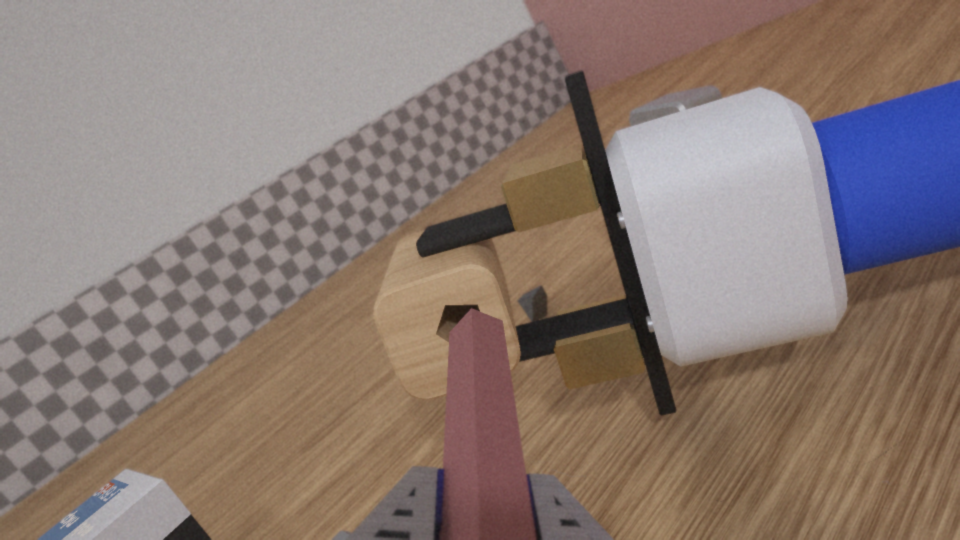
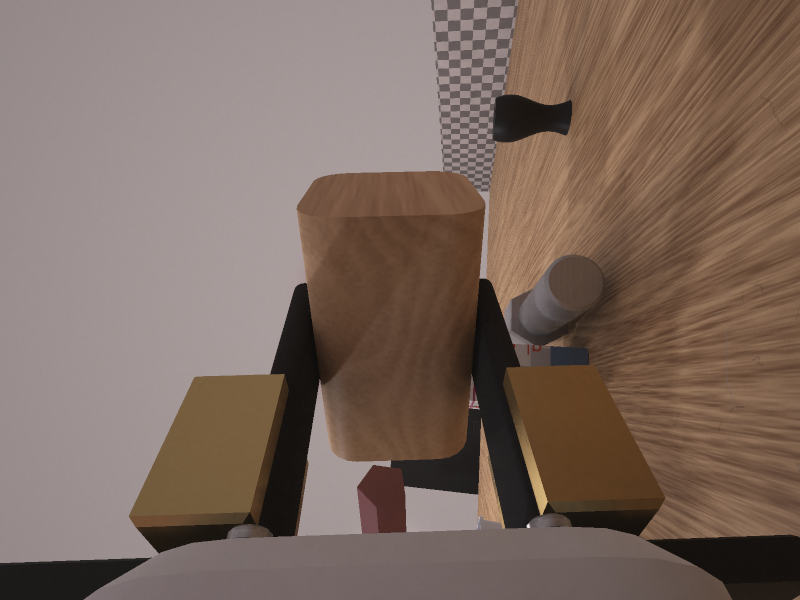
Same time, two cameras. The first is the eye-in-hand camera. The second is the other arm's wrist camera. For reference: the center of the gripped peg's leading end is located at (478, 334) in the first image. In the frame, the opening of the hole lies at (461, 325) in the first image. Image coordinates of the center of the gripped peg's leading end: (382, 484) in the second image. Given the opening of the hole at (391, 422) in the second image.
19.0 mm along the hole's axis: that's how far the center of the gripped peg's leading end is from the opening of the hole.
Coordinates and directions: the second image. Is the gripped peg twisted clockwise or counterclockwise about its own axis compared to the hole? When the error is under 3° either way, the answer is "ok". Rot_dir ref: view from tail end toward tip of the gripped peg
Clockwise
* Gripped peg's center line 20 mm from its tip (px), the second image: (385, 525)
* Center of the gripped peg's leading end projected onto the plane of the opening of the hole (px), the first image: (476, 310)
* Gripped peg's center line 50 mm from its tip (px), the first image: (483, 431)

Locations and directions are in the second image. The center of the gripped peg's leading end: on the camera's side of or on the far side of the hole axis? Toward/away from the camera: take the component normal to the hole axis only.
Camera's side

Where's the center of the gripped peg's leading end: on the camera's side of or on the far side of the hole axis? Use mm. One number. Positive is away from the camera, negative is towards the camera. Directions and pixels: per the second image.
-6
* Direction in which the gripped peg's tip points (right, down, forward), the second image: [-0.03, -0.88, -0.48]
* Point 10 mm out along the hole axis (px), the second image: (392, 447)
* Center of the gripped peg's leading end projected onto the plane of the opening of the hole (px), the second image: (380, 438)

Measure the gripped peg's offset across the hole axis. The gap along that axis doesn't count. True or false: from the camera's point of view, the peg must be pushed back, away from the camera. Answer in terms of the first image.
True

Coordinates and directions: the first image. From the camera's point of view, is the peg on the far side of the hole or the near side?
The near side
